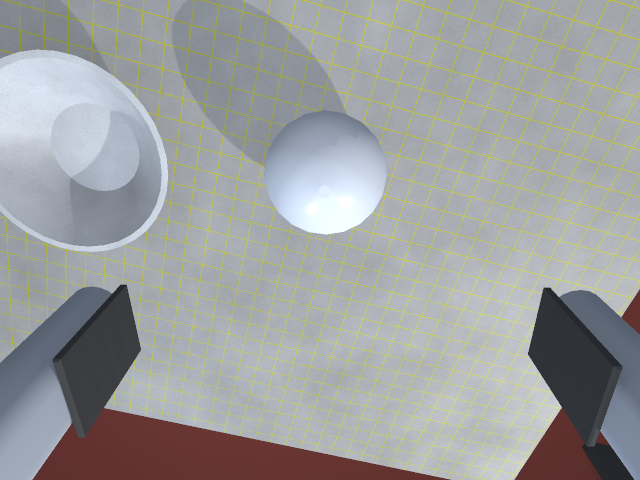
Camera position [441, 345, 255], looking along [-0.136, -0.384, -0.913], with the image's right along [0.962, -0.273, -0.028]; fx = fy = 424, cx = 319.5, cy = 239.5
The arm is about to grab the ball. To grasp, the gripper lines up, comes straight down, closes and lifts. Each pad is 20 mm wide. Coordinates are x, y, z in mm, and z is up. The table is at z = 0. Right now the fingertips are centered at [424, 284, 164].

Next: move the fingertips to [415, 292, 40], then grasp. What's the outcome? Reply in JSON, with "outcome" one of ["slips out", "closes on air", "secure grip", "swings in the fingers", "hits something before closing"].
{"outcome": "secure grip"}

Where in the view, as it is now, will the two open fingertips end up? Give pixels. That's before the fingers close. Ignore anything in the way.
[214, 172] and [412, 172]

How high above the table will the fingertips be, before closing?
40 mm
